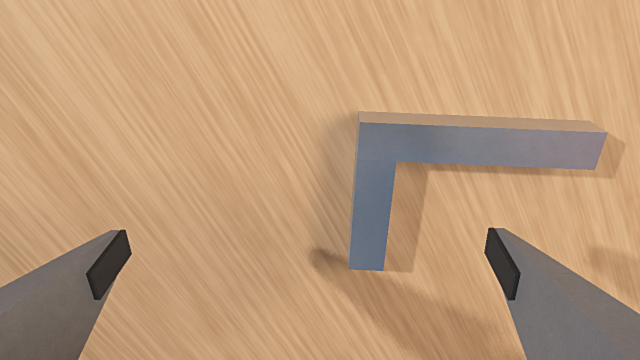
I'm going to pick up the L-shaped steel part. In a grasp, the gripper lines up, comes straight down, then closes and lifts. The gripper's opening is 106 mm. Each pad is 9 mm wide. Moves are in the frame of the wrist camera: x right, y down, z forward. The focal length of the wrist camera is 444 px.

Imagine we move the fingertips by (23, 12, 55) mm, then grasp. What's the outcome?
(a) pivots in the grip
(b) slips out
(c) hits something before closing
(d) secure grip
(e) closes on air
d

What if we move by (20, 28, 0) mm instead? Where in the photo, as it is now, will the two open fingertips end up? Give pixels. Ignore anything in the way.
(194, 335) and (553, 337)

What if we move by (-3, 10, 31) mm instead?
(157, 257) and (446, 256)

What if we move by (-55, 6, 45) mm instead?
(40, 240) and (303, 239)

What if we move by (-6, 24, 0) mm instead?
(109, 320) and (465, 321)

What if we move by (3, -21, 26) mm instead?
(168, 174) and (466, 170)
